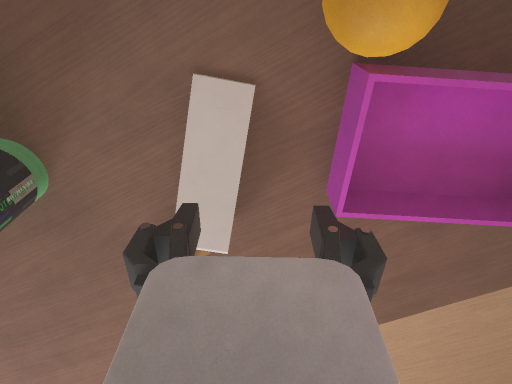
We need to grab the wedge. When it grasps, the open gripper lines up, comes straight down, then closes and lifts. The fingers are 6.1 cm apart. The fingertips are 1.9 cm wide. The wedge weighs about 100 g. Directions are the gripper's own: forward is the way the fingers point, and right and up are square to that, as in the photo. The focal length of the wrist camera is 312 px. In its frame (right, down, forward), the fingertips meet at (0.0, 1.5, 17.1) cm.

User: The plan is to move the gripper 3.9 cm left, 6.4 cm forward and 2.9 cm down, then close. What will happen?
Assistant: It's held firmly, and lifts cleanly.

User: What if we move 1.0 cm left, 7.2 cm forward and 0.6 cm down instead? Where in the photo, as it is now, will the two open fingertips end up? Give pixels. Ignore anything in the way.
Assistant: (203, 168) and (284, 169)

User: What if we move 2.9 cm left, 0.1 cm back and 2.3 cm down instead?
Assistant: (153, 249) and (257, 251)

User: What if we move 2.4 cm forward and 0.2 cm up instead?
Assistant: (206, 191) and (306, 193)

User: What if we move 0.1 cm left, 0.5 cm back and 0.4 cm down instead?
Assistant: (196, 229) and (309, 231)

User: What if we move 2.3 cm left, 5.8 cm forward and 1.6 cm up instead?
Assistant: (178, 148) and (268, 149)

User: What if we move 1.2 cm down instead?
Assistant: (201, 234) and (309, 236)

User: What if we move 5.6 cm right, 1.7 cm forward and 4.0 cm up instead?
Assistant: (305, 139) and (420, 142)

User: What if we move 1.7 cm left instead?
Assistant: (168, 217) and (280, 219)
